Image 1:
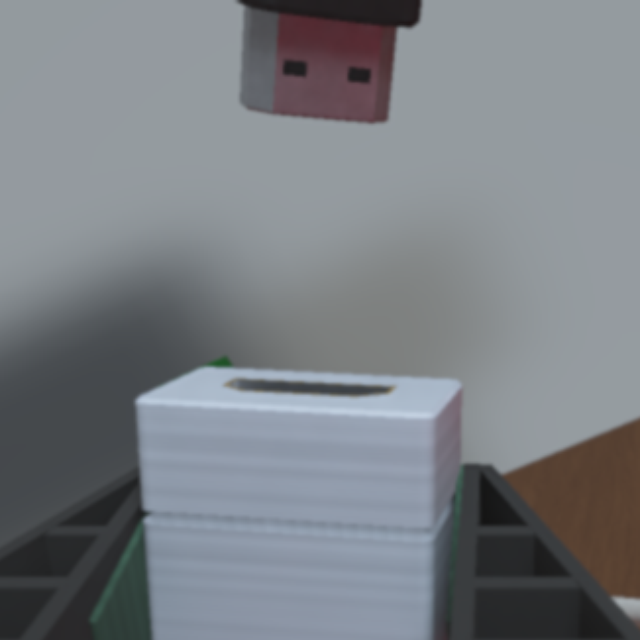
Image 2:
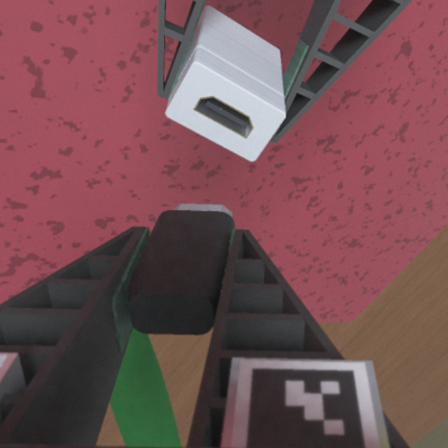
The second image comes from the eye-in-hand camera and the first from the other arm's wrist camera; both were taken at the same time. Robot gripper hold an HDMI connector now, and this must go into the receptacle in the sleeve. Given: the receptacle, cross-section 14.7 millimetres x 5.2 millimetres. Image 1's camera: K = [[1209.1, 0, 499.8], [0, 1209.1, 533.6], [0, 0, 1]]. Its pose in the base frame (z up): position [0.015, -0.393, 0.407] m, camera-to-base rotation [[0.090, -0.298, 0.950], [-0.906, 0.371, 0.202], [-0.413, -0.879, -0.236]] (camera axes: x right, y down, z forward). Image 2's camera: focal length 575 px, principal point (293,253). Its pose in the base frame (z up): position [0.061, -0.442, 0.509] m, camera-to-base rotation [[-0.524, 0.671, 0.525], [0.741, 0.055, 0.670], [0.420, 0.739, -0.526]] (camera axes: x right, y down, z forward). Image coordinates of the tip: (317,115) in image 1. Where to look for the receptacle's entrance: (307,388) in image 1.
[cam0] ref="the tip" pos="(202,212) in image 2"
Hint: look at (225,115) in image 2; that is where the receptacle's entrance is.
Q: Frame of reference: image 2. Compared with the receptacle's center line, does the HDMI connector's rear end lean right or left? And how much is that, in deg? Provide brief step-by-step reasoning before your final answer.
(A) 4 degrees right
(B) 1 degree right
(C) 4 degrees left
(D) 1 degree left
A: Tip at (202,212)
30 mm back along its center line: (181,280)
If it were straight, that would be at (191,303)
The difference has a component of 11.3 px left
At about 5.31 px/mm, that's 11.3 / 5.31 = 2.1 mm
Its rear end leans asin(2.1 / 30) = 4° that way, so its tip points right
So: C

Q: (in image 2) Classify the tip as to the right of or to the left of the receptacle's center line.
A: left

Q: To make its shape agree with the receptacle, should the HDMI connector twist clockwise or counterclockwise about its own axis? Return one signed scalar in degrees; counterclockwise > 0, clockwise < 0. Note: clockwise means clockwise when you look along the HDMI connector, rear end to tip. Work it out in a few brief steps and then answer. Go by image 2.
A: Across its tip, its midline runs from (172,211) to (232,213)
Matched to the receptacle, that would run from (175,197) to (228,227)
So it's rolled about 31° counterclockwise
So: -31

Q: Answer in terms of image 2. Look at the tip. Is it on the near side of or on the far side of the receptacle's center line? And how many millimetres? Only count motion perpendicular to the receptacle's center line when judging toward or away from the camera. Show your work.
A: Image 2: tip at (202,212), receptacle at (225,115)
Image 1: tip at (317,115), receptacle at (307,388)
Let g be the gap along the axis, d the offset away from image 2's camera, and s the offset to the right in image 2
s ≈ -3.3 mm
In image 2 it looks 22.7 mm out along the axis: 0.45 g + 0.9 d + 0.02 s = 22.7
In image 1 it looks 26.0 mm out along the axis: 0.98 g + 0.19 d - 0.02 s = 26.0
Solving: g = 23.9 mm, d = 13.4 mm
So: 13.4 mm to the far side

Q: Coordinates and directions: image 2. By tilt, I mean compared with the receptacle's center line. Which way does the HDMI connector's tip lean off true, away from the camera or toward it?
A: Away
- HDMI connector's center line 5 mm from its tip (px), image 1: (321,60)
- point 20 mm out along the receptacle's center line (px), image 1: (302,157)
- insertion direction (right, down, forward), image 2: [-0.05, -0.64, 0.77]
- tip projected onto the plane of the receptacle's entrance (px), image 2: (208,160)
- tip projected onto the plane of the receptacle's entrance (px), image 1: (321,362)

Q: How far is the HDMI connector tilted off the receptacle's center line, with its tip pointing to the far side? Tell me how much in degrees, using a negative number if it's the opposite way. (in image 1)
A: +9

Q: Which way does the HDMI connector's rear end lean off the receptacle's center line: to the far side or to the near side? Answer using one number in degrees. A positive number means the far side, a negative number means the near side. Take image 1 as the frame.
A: -9
